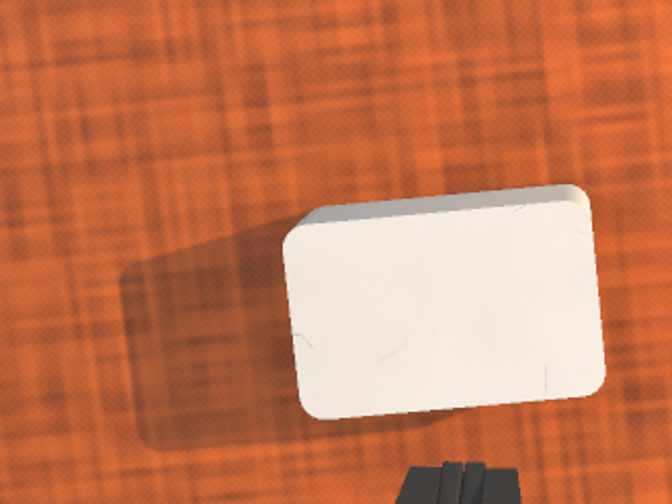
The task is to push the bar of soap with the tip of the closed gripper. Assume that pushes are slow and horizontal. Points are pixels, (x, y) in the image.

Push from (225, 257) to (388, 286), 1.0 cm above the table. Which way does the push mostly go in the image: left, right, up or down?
right

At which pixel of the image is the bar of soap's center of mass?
(449, 298)

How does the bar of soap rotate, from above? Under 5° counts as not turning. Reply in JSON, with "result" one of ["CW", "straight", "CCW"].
{"result": "straight"}
